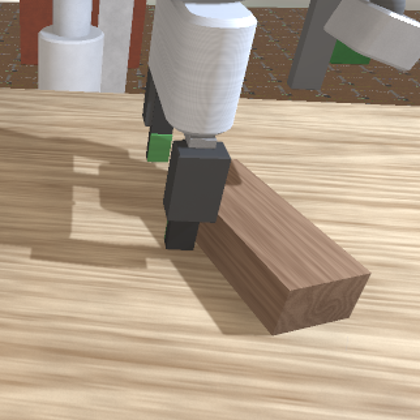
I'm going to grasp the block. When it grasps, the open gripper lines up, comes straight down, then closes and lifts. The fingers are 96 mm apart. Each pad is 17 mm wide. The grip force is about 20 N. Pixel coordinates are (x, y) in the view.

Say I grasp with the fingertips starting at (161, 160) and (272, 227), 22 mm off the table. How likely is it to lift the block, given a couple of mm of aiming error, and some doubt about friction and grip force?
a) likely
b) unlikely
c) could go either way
b
